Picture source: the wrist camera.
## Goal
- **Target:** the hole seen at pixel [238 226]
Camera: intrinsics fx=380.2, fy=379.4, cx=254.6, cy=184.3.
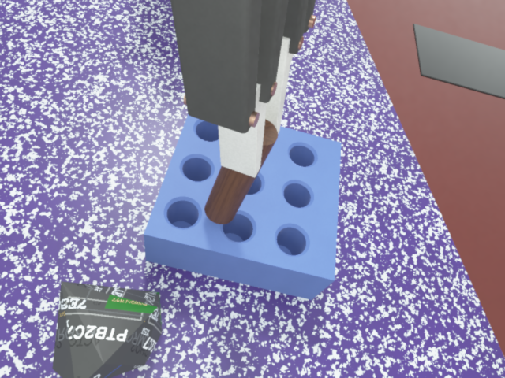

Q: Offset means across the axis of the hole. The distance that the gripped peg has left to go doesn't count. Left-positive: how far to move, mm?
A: -12.2 mm

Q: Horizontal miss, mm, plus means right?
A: -12.2 mm

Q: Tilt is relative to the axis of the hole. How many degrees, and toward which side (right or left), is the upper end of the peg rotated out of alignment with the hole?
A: 5.4° to the right

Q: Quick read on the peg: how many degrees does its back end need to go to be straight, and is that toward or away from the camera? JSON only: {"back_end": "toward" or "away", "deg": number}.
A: {"back_end": "toward", "deg": 6.1}

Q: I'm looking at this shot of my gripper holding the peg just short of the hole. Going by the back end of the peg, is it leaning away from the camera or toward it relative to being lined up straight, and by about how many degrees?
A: Away from the camera, 6.1°

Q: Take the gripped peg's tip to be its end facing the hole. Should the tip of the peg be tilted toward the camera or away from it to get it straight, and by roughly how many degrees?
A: Away from the camera, 6.1°

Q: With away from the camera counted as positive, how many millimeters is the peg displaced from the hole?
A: 2.1 mm

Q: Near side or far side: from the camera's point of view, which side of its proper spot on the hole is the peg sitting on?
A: Far side

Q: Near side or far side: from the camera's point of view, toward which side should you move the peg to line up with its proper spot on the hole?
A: Near side
